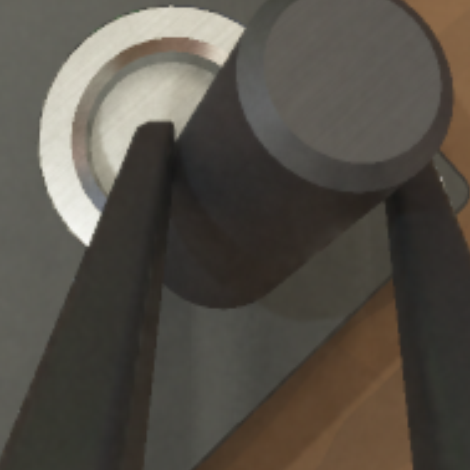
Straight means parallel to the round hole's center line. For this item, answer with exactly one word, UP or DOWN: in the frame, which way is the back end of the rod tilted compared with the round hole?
UP
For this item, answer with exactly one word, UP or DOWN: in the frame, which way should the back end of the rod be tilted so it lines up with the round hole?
DOWN
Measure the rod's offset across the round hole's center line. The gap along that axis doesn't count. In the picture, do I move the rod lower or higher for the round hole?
Move it higher in the picture.
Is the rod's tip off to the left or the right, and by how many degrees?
The left, 10°
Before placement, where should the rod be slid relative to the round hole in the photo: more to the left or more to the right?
It should be slid more to the left.
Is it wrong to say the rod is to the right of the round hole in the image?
No
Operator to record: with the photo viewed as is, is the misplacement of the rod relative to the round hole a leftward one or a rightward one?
Rightward
